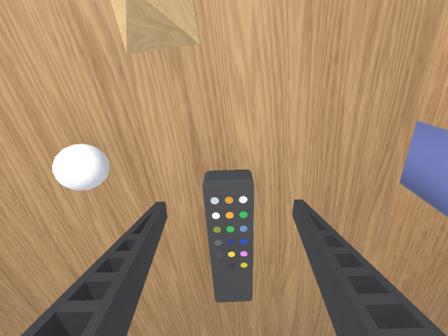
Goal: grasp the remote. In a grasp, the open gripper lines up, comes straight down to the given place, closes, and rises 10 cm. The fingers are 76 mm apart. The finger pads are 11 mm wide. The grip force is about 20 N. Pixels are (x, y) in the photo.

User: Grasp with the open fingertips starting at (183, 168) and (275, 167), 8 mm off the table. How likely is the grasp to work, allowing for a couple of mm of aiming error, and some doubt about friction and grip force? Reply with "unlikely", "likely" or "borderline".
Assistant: unlikely
